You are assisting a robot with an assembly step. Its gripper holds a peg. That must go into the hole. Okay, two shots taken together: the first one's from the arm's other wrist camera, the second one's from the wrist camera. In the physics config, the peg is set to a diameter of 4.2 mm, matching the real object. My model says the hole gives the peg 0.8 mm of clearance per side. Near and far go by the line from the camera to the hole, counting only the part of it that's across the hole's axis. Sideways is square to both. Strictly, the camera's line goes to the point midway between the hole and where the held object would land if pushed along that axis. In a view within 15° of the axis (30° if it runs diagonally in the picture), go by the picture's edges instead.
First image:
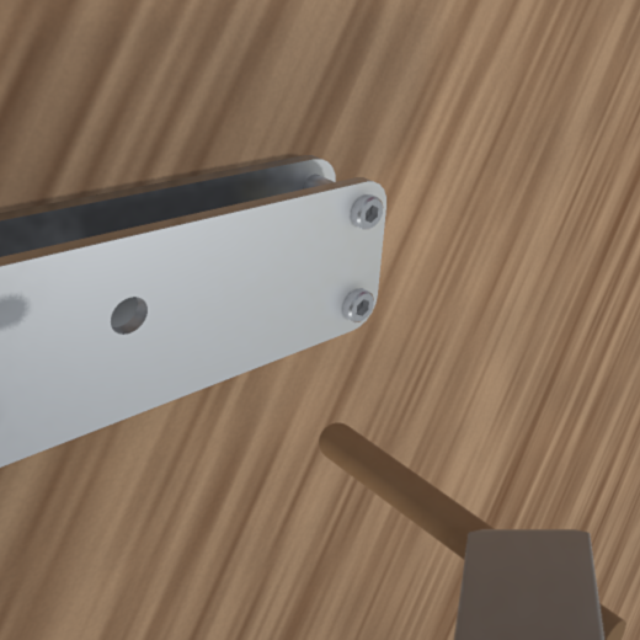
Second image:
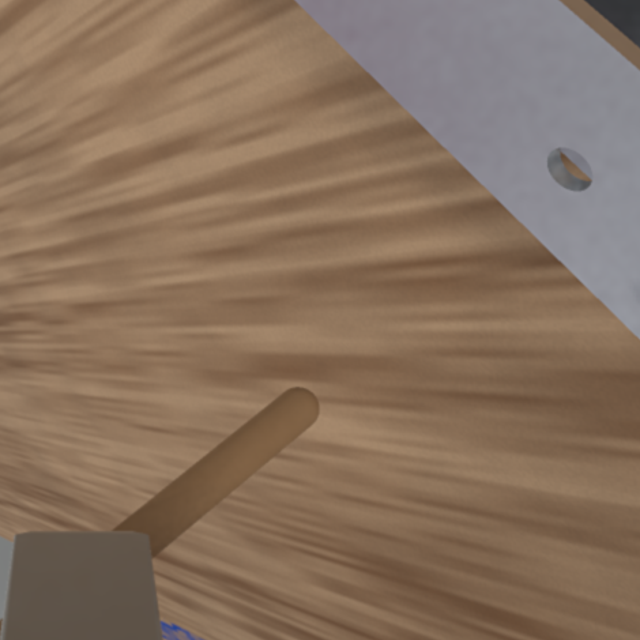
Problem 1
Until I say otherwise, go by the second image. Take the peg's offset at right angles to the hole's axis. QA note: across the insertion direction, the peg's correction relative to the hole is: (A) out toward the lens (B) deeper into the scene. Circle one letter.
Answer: A
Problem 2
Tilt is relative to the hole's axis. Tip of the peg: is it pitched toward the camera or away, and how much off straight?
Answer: Away, 2°
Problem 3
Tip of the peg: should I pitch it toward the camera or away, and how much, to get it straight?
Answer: Toward, 2°
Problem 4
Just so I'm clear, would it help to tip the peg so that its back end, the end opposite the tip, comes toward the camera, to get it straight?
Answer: No
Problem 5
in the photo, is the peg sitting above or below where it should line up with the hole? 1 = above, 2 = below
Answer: 2
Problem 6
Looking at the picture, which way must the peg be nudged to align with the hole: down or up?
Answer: Up
